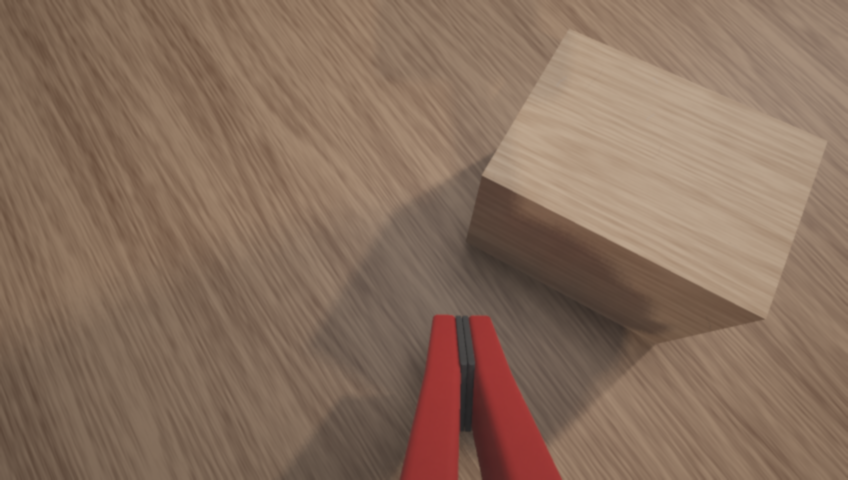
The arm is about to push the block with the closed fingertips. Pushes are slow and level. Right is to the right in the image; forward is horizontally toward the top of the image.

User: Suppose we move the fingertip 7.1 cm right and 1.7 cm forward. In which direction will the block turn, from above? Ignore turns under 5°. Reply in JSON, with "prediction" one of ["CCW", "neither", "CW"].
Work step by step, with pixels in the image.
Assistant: The push goes from [460, 345] to [679, 292].
In the image, it goes mostly right.
The center of mass is at [616, 199]. Projected to the push's height, it's at [612, 203].
The push's line passes below the center of mass.
Pushing right, below the center of mass, turns it counterclockwise.
Answer: {"prediction": "CCW"}
